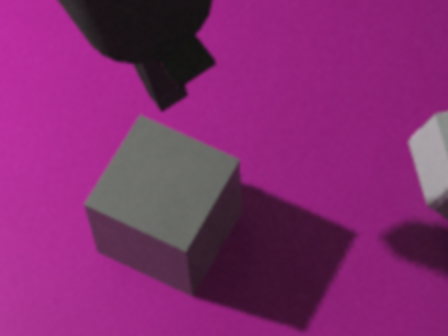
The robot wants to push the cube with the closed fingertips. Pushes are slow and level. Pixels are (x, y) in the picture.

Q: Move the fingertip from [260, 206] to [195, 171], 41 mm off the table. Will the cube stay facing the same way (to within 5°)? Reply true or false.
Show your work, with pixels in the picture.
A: In the picture, it goes mostly left.
The center of mass is at [166, 207]. Projected to the push's height, it's at [165, 199].
The push's line passes above the center of mass.
Pushing left, above the center of mass, turns it counterclockwise.
Answer: false
